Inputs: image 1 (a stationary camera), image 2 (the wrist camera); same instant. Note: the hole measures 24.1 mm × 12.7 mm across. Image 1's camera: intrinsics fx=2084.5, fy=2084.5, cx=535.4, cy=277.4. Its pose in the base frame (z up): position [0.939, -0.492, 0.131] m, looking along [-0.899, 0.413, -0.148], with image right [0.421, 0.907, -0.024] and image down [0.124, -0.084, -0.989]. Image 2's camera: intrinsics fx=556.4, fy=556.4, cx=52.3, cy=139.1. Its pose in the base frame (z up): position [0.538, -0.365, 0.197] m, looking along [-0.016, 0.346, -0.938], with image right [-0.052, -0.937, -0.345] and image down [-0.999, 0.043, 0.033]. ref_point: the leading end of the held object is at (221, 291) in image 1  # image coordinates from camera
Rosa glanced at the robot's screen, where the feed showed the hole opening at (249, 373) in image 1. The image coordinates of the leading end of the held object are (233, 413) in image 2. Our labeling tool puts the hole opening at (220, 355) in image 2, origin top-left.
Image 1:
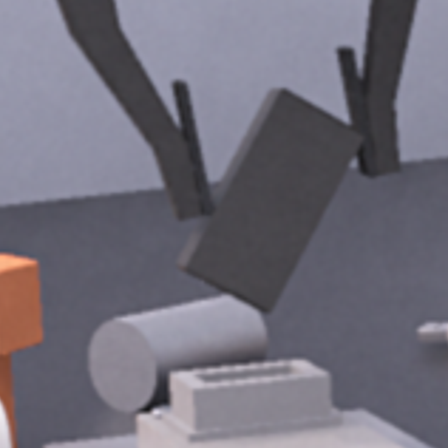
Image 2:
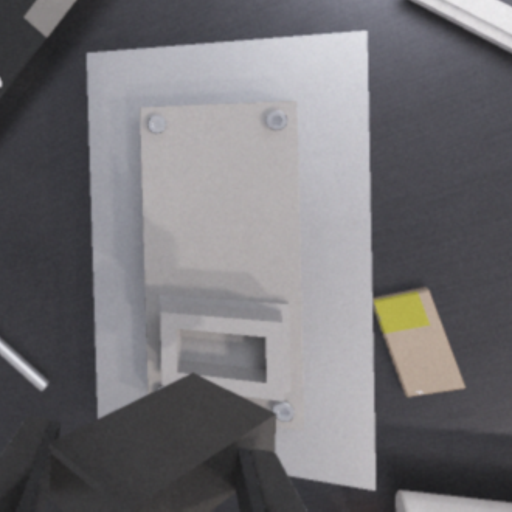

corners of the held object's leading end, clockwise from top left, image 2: (198, 376), (274, 414), (273, 455), (197, 412)
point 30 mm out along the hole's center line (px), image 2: (212, 407)
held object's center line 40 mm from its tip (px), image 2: (115, 484)
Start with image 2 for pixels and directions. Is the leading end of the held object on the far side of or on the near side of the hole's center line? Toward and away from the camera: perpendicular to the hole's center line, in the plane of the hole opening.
far side
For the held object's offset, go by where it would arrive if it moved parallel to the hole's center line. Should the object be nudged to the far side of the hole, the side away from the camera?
No
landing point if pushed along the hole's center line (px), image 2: (236, 379)
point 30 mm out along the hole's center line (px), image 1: (243, 247)
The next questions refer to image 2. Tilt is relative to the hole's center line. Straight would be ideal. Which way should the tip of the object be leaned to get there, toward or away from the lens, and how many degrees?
Away from the lens, 6°
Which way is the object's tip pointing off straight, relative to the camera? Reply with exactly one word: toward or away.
toward
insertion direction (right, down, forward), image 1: [0.02, 0.99, 0.15]
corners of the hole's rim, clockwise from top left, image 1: (192, 374), (290, 364), (306, 373), (206, 383)
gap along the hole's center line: 19.1 mm
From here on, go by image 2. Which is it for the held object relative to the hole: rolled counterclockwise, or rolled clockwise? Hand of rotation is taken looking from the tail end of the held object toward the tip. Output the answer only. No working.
clockwise
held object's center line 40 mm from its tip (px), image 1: (301, 142)
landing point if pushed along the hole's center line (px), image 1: (225, 371)
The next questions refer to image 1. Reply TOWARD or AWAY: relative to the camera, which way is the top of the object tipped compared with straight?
AWAY
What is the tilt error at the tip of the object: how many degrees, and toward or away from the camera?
10° toward the camera
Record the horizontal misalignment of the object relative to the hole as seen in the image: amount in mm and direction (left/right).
5.6 mm left
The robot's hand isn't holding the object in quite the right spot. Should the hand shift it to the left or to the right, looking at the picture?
It should shift it to the right.
